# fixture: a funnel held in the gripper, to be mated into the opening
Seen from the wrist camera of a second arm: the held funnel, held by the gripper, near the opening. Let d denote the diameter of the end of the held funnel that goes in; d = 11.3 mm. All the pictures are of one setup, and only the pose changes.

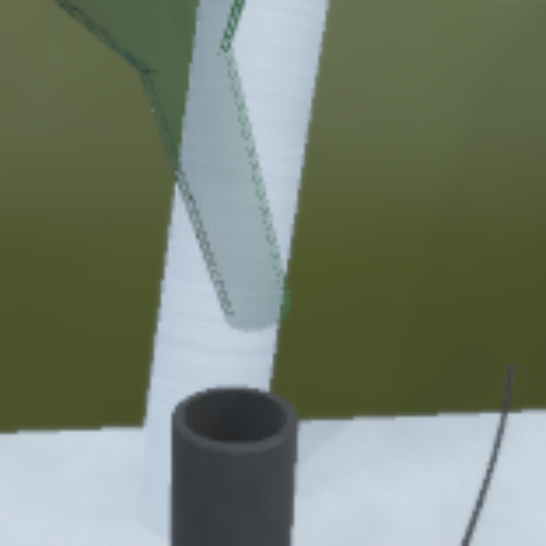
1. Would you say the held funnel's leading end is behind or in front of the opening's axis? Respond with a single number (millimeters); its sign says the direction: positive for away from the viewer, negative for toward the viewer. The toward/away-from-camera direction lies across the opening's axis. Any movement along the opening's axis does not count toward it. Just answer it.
-3.2

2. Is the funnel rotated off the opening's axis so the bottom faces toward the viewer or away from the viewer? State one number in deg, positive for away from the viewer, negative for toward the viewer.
13
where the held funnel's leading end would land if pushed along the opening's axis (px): [253, 427]
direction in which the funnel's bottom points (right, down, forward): [0.22, 0.80, 0.56]

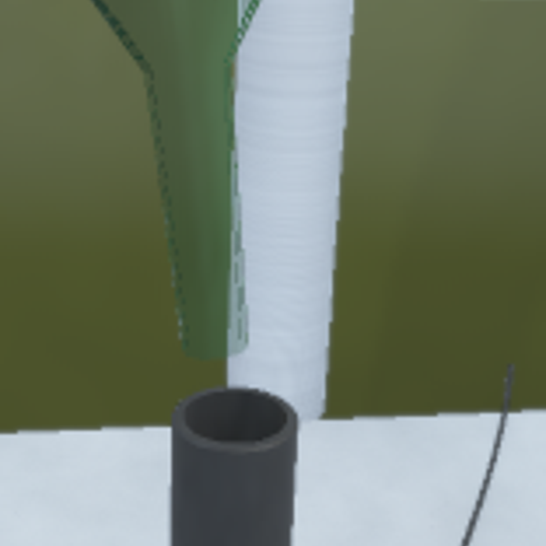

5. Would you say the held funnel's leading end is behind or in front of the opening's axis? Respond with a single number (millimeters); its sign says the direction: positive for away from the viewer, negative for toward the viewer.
-1.4

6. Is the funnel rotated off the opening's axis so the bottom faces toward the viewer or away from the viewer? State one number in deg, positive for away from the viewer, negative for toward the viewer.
-8
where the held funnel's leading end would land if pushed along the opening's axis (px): [214, 420]
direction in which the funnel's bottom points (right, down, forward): [0.08, 0.96, 0.25]

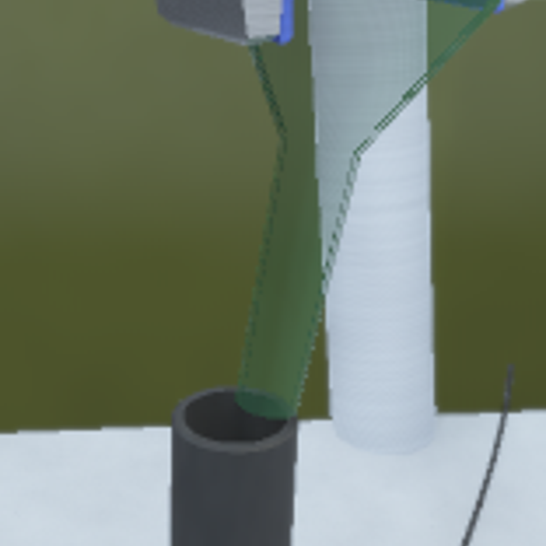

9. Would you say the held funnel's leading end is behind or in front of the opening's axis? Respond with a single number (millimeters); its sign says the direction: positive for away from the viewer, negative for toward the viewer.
1.4

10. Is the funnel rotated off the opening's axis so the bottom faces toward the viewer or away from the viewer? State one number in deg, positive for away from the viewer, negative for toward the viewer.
-8
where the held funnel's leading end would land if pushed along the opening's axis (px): [265, 412]
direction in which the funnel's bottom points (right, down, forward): [-0.19, 0.95, 0.25]

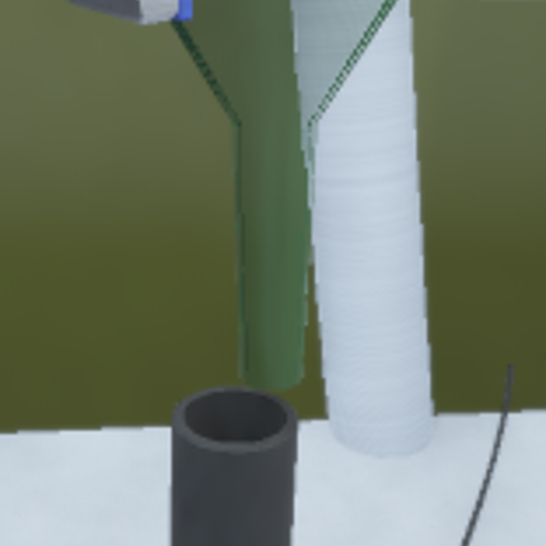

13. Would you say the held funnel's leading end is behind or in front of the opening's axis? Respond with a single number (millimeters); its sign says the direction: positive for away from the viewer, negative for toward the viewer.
4.8

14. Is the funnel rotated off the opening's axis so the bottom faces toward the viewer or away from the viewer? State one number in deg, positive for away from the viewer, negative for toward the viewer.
1
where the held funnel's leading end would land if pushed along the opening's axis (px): [270, 400]
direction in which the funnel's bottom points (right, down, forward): [-0.01, 0.91, 0.40]

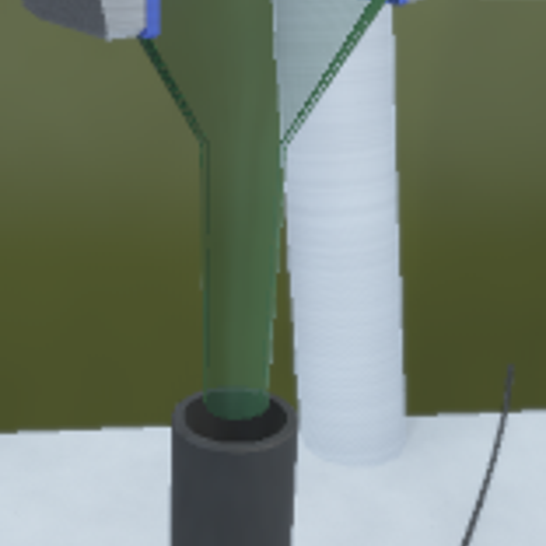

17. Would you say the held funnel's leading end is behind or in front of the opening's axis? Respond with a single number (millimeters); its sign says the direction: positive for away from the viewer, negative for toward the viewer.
0.0

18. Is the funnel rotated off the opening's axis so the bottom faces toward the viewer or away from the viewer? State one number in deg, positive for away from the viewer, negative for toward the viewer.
0
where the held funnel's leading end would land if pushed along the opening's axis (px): [235, 415]
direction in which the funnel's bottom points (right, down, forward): [-0.04, 0.92, 0.38]

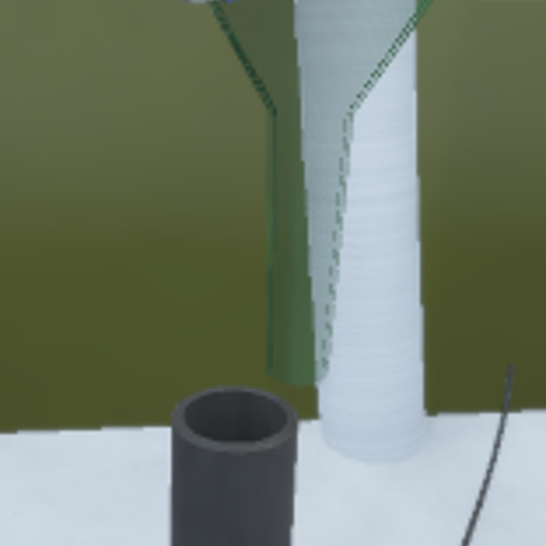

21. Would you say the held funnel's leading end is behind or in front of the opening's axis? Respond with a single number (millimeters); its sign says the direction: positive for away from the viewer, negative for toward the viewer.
3.6

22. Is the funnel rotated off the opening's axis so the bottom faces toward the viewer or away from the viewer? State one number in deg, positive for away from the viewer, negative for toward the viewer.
0
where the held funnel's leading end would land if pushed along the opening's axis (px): [294, 406]
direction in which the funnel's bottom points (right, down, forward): [-0.04, 0.92, 0.38]

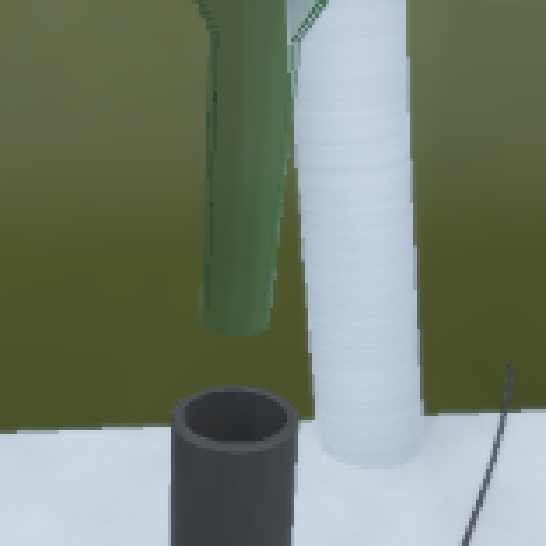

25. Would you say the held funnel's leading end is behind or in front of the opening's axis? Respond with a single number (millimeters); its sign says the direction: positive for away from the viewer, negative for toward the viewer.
-4.1

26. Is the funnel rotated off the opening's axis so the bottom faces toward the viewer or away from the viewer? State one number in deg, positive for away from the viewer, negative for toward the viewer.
-2
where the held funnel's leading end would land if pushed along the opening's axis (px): [231, 430]
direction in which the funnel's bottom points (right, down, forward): [-0.08, 0.93, 0.35]

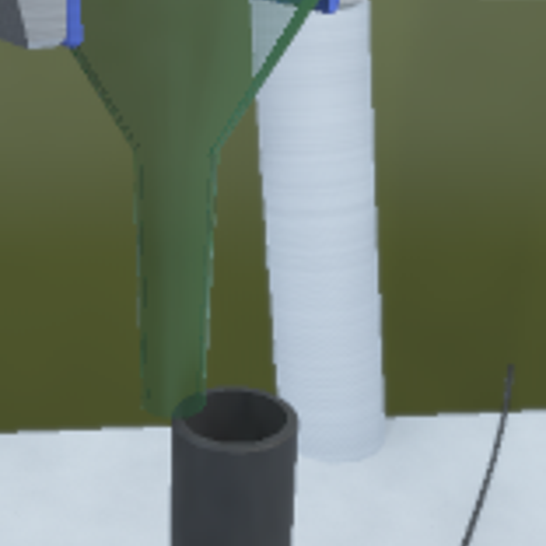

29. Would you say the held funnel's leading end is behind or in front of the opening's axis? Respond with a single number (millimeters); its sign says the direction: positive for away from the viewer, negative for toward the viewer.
3.2

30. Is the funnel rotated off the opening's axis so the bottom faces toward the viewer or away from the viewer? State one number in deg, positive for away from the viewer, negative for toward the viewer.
0
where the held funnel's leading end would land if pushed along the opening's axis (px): [173, 404]
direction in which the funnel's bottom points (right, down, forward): [-0.04, 0.92, 0.39]
